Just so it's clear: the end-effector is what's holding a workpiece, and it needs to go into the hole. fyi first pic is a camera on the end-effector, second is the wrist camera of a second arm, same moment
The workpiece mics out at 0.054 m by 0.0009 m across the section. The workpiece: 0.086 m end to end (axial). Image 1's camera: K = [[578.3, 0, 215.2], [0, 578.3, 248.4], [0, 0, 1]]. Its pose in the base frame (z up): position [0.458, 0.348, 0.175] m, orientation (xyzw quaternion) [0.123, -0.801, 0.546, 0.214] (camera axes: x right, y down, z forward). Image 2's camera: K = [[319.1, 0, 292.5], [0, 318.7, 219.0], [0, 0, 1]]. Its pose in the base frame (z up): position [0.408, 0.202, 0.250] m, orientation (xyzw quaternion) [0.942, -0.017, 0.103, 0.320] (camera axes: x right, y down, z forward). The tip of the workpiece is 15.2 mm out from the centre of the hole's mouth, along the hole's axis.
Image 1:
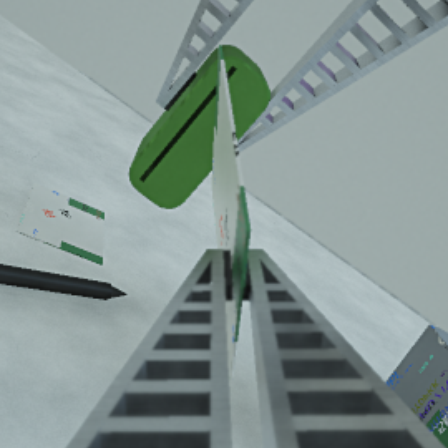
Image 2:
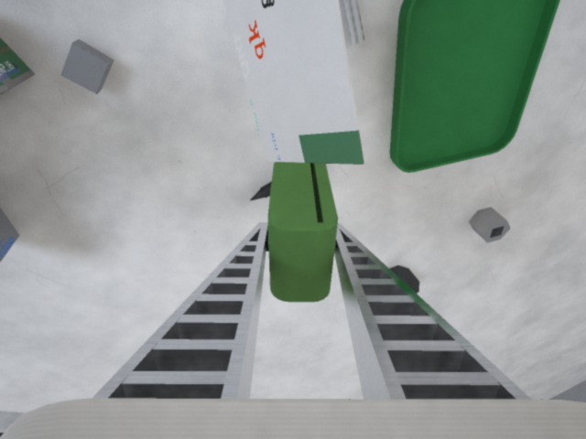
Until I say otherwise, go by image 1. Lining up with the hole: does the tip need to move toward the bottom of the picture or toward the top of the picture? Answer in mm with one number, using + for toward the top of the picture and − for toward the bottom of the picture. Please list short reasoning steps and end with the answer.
Tip at (215, 120), hole at (186, 126)
Gap along the axis ≈ 15.2 mm
Pushed straight in, it lands at (215, 111)
Its miss has a component of 15.2 px toward the top of the picture
Scale that way ≈ 2.71 px/mm
Offset = 15.2 / 2.71 = 5.6 mm
Final answer: -5.6
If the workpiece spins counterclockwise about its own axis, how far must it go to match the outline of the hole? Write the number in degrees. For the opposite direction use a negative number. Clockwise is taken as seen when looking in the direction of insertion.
-38
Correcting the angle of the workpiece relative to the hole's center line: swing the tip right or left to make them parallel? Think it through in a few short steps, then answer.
Tip at (215, 120)
50 mm back along its center line: (227, 216)
If it were straight, that would be at (216, 165)
The difference has a component of 10.7 px right
At about 3.67 px/mm, that's 10.7 / 3.67 = 2.9 mm
Its rear end leans asin(2.9 / 50) = 3° that way, so its tip points left
Final answer: right
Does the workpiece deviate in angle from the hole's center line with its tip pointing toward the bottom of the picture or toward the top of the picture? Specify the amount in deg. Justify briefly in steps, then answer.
Tip at (215, 120)
50 mm back along its center line: (227, 216)
If it were straight, that would be at (216, 165)
The difference has a component of 54.3 px toward the bottom of the picture
At about 3.47 px/mm, that's 54.3 / 3.47 = 15.6 mm
Its rear end leans asin(15.6 / 50) = 18° that way, so its tip points toward the top of the picture
Final answer: up, 18°
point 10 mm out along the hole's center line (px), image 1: (184, 133)
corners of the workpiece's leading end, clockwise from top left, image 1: (218, 49), (221, 49), (213, 180), (211, 180)
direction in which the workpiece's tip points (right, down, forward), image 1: [-0.06, -0.69, 0.72]
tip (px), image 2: (306, 162)
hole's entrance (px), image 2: (315, 185)
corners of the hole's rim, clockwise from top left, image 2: (309, 160), (313, 160), (323, 222), (317, 222)
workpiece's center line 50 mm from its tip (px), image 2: (270, 4)
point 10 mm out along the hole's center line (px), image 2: (316, 163)
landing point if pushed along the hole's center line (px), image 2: (304, 199)
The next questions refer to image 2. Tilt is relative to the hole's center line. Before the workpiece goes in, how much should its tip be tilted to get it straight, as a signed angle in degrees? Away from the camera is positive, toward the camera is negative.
+11°
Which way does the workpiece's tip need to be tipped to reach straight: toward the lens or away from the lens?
Away from the lens, by 11°.
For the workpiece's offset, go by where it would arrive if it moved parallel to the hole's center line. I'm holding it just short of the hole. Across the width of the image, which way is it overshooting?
To the left.
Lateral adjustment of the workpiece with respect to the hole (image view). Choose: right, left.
Right
